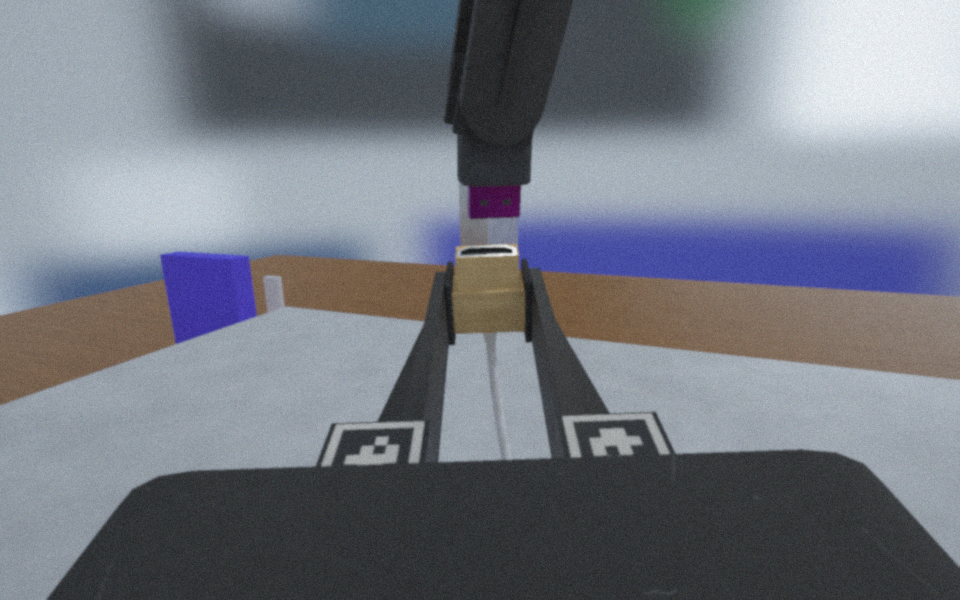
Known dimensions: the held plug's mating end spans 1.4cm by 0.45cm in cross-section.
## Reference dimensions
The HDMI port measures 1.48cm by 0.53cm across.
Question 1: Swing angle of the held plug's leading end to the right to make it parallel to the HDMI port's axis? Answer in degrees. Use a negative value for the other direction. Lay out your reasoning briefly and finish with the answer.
Leading end at (492, 216)
10 mm back along its center line: (493, 179)
If it were straight, that would be at (491, 180)
The difference has a component of 2.0 px to the right
At about 3.81 px/mm, that's 2.0 / 3.81 = 0.5 mm
Its tail end leans asin(0.5 / 10) = 3° that way, so its leading end points to the left
Final answer: +3
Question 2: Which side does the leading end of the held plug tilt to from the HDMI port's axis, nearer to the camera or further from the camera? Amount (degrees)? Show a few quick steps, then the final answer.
If it were straight, the held plug would be seen about 70° from end-on
It's seen about 78° from end-on
Its tail end leans 78 - 70 = 8° further from the camera, so its leading end points nearer to the camera
Final answer: nearer, 8°
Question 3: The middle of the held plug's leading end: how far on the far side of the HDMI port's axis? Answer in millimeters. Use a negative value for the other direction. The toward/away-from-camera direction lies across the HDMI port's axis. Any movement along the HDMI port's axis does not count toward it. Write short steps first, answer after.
Leading end at (492, 216), HDMI port at (486, 250)
Gap along the axis ≈ 9.9 mm
Pushed straight in, it lands at (494, 250)
Its miss has a component of 0.3 px further from the camera
Scale that way ≈ 1.47 px/mm
Offset = 0.3 / 1.47 = 0.2 mm
Final answer: +0.2
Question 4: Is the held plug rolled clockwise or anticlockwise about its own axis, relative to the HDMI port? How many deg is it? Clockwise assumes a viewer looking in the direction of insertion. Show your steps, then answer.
Across its leading end, its midline runs from (467, 217) to (517, 215)
Matched to the HDMI port, that would run from (467, 216) to (518, 217)
So it's rolled about 13° anticlockwise
Final answer: anticlockwise, 13°
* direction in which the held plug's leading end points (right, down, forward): [-0.01, 0.93, 0.37]
